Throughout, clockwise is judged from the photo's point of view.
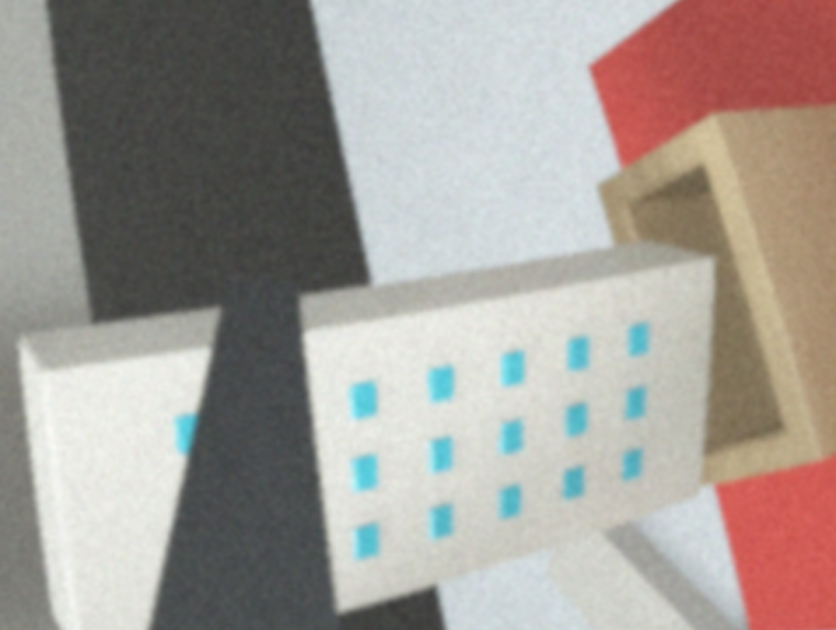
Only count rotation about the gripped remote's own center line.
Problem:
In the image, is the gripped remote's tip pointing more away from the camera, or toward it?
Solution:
Away
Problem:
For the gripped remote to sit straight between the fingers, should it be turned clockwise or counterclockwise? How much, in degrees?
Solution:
26 deg clockwise
